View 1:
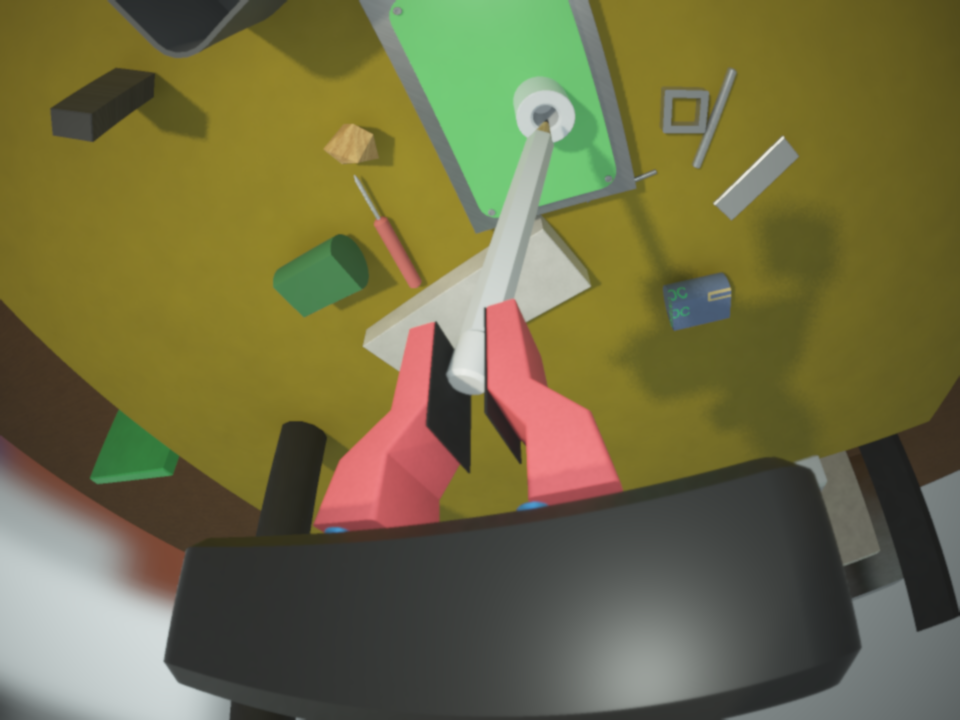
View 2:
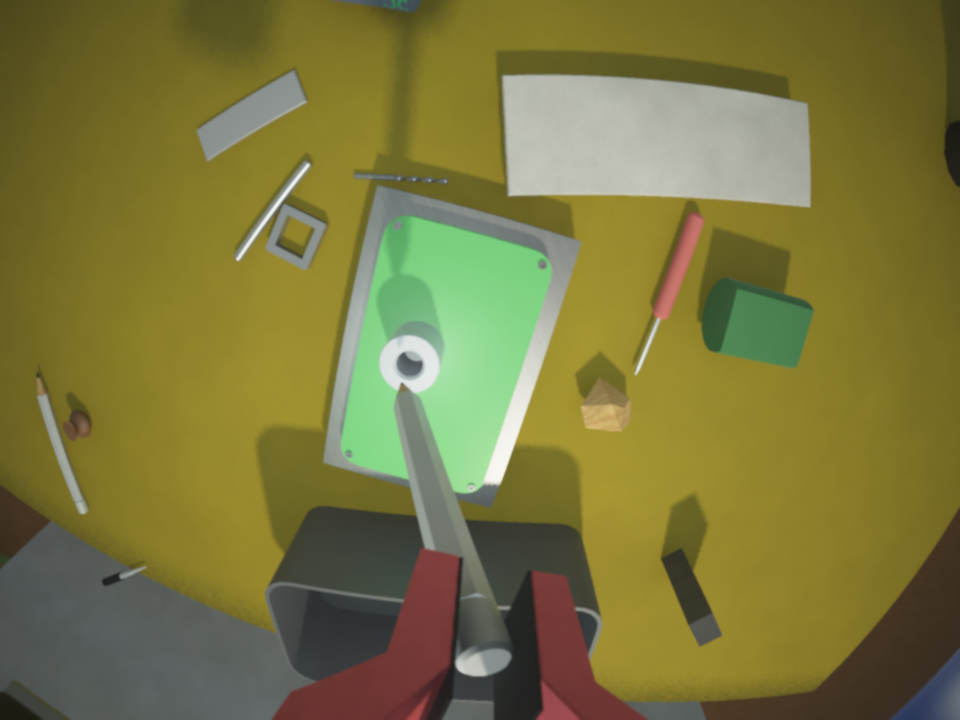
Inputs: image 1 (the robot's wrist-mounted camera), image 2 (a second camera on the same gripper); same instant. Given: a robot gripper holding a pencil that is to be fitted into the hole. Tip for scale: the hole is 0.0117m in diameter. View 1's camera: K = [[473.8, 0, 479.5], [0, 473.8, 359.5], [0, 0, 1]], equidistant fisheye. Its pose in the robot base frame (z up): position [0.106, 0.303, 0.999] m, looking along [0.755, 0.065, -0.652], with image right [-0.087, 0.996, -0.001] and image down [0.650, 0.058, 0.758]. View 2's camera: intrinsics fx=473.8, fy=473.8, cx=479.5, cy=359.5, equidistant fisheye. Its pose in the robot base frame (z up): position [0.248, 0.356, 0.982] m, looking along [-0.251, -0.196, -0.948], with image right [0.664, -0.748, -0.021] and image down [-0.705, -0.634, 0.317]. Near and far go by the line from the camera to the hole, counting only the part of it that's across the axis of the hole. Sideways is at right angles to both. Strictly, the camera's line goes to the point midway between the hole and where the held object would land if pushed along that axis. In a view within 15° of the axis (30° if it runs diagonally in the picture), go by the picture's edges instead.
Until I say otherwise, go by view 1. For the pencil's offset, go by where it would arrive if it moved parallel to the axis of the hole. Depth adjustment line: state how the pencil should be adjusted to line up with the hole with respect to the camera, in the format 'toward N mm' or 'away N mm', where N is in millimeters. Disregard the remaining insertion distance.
away 3.6 mm

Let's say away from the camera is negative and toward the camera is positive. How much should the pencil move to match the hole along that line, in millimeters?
-3.6 mm

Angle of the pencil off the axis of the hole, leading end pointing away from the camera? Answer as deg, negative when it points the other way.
-2
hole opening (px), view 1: (546, 117)
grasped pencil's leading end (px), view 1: (547, 120)
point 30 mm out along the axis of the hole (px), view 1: (554, 143)
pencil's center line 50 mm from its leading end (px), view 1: (527, 186)
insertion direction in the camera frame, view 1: [0.00, -0.76, 0.65]
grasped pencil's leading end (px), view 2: (401, 383)
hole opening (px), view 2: (408, 364)
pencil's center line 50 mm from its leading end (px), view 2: (418, 445)
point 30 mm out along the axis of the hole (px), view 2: (395, 391)
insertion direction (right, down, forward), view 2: [0.02, -0.32, 0.95]
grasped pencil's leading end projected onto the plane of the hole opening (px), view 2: (406, 372)
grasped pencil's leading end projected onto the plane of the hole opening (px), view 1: (543, 110)

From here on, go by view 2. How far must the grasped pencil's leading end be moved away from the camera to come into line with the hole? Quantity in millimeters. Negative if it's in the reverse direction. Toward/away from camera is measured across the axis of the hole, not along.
-3.6
